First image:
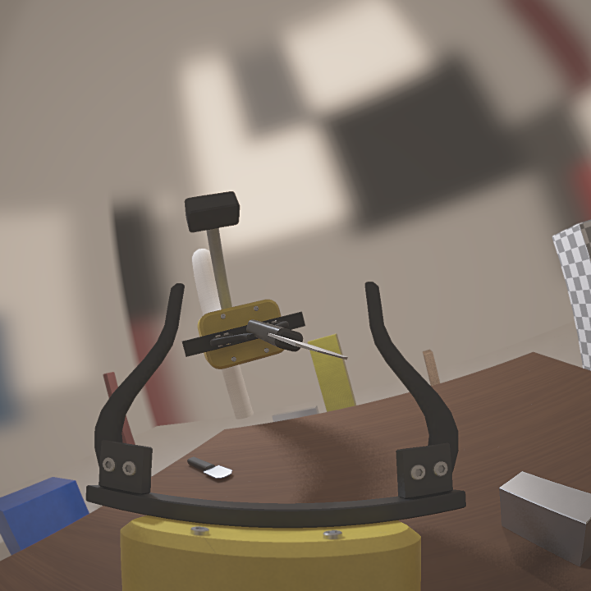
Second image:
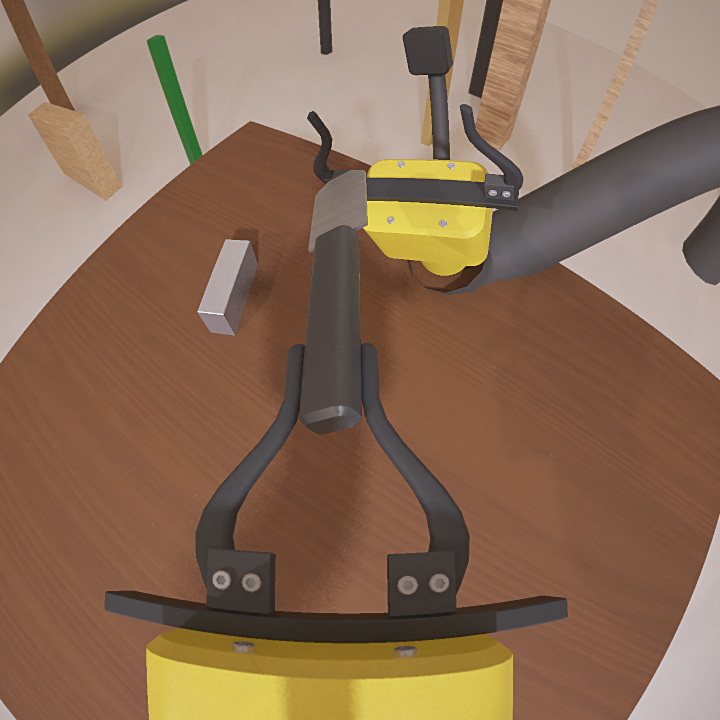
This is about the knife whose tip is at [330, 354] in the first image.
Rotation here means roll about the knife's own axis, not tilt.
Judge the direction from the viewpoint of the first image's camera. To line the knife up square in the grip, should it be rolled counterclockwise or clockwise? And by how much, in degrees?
Counterclockwise, 30 degrees
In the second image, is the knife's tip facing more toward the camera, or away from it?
Away
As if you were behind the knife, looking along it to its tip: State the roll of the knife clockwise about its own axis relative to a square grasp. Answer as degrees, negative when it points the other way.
-30
